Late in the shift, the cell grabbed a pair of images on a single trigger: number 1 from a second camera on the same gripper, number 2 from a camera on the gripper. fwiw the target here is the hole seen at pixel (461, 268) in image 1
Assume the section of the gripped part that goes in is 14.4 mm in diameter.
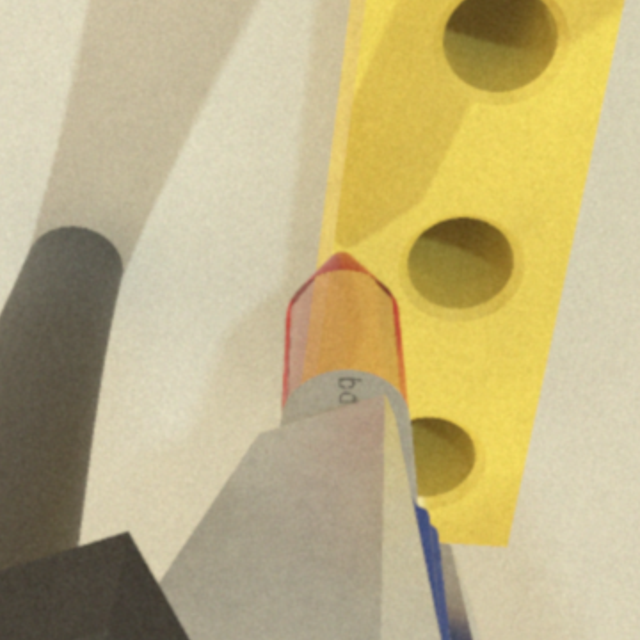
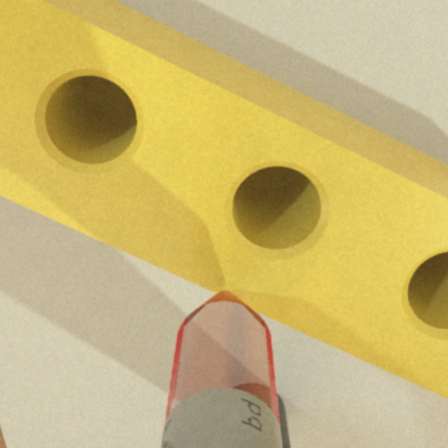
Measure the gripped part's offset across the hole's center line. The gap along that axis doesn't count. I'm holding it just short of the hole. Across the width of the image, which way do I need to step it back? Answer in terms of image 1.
To the right.
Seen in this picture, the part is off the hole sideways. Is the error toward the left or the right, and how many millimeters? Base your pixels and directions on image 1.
Toward the left, 16.3 mm
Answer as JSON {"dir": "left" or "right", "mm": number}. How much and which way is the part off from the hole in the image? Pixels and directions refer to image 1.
{"dir": "left", "mm": 16.3}
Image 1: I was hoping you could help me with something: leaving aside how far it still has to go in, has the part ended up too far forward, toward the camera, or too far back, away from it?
forward
